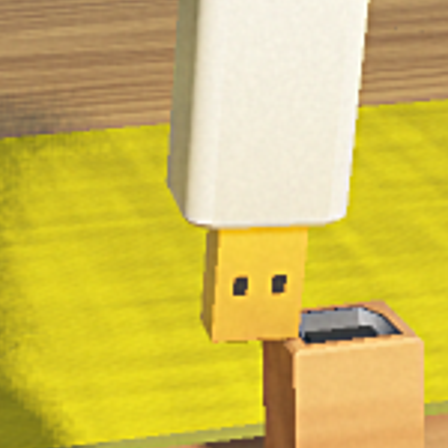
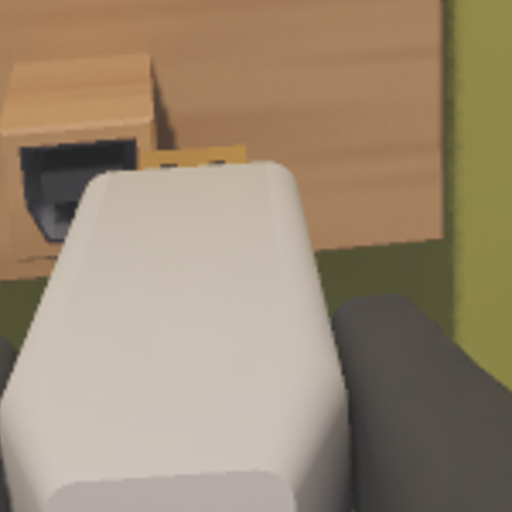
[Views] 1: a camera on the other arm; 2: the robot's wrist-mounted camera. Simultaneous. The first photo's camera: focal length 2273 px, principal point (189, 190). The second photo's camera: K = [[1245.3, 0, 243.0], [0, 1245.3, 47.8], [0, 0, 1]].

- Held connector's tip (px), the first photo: (244, 323)
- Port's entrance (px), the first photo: (340, 324)
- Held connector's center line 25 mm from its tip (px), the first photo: (266, 66)
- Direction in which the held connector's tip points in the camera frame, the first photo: [-0.07, 0.91, 0.41]
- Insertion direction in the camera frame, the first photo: [0.03, 0.96, 0.28]
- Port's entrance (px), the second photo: (82, 192)
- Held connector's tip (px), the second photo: (197, 193)
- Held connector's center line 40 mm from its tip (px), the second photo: (181, 424)
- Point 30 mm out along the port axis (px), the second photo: (67, 412)
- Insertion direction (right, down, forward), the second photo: [-0.09, -0.30, 0.95]
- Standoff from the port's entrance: 0.9 mm
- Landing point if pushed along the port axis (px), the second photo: (196, 188)
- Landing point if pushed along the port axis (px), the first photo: (245, 332)
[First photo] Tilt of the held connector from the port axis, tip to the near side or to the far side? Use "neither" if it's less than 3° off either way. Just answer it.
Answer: Far side
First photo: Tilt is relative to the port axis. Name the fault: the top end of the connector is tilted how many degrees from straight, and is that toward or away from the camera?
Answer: 7 degrees toward the camera
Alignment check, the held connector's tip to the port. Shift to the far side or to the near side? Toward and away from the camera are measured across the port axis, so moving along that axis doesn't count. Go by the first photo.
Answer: Far side
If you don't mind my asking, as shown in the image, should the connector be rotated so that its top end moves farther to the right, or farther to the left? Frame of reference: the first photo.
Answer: Its top end should move 6° farther to the left.
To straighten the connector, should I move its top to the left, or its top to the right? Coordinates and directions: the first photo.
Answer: Top to the left
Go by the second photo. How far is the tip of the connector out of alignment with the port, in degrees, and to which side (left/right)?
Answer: 4 degrees, right
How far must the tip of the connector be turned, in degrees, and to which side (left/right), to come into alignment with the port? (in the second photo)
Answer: 4 degrees, left
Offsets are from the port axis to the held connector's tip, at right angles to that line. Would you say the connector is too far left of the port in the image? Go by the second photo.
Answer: No
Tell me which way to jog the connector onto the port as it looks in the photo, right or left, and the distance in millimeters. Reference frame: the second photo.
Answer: Left, 8.9 millimeters
